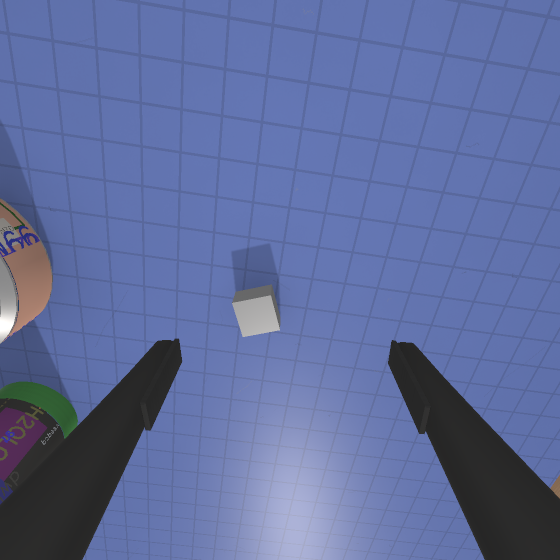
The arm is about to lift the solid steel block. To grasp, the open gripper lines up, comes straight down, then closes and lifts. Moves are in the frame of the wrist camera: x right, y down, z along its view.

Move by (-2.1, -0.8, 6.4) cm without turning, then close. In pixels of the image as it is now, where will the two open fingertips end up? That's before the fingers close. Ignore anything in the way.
(177, 309) and (311, 310)

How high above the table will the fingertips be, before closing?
0.9 cm

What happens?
It's held firmly, and lifts cleanly.

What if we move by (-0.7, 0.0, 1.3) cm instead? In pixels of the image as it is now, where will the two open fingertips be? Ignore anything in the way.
(173, 342) and (360, 344)

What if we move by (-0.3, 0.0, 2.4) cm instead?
(191, 338) and (364, 339)

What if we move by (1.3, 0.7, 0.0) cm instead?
(219, 369) and (427, 371)

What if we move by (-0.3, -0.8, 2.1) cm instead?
(189, 320) and (366, 322)

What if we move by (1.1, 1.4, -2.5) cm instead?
(193, 419) and (459, 423)
